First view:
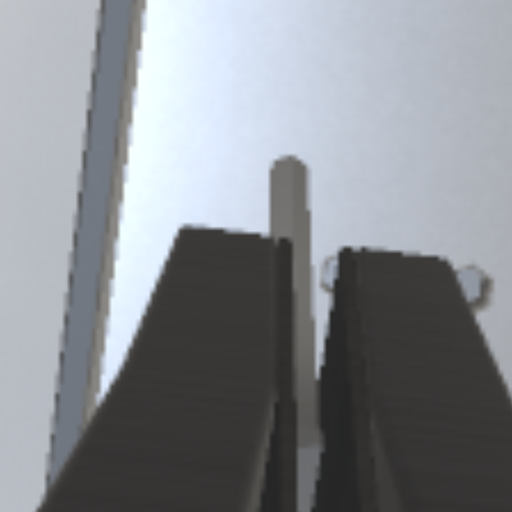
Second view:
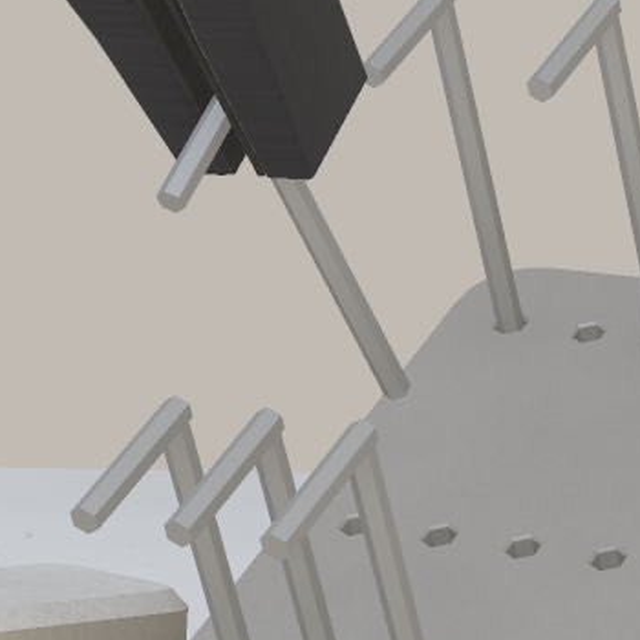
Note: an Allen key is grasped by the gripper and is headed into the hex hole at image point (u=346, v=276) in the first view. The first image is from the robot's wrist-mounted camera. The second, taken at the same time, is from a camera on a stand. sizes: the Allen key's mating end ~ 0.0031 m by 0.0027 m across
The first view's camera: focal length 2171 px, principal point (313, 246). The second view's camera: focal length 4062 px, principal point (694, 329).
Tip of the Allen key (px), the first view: (288, 173)
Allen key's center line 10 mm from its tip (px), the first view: (289, 220)
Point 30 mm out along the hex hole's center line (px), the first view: (397, 344)
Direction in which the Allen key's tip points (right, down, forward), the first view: [-0.02, -0.36, 0.93]
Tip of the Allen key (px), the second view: (397, 391)
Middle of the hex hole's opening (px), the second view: (439, 535)
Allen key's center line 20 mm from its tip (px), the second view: (332, 266)
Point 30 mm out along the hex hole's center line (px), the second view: (383, 305)
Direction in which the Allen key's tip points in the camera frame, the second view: [0.29, 0.67, 0.68]
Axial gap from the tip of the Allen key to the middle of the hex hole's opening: 11.9 mm
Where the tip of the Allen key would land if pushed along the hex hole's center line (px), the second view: (419, 479)
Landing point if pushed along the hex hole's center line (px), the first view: (275, 157)

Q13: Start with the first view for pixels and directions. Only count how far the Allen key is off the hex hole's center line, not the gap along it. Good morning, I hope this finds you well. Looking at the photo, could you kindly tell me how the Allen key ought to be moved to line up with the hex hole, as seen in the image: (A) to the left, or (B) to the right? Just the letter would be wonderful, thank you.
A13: B

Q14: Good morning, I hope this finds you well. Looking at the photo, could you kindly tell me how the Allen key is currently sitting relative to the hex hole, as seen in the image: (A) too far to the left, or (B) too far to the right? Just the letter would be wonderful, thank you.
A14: A

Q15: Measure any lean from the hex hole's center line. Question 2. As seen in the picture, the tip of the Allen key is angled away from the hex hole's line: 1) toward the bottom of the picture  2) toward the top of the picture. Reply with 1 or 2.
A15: 2

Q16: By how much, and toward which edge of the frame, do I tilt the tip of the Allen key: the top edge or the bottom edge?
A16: 13° toward the bottom edge

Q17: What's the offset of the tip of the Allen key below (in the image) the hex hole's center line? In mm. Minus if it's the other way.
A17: -9.7

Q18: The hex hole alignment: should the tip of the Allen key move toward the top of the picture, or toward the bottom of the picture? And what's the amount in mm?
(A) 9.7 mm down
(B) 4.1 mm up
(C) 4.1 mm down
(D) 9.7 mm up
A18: A

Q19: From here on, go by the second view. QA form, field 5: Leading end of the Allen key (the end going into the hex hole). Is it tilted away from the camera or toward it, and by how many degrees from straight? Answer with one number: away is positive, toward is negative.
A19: 10°

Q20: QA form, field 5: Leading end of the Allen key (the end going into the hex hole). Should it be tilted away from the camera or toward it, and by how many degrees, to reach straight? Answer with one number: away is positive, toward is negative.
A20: -10°

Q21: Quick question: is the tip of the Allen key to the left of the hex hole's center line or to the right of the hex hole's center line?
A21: Left

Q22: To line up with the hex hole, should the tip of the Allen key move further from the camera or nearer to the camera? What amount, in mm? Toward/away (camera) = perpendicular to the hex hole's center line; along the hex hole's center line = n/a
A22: 11.3 mm nearer

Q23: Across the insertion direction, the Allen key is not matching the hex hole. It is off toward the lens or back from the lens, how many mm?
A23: Back from the lens, 11.3 mm.
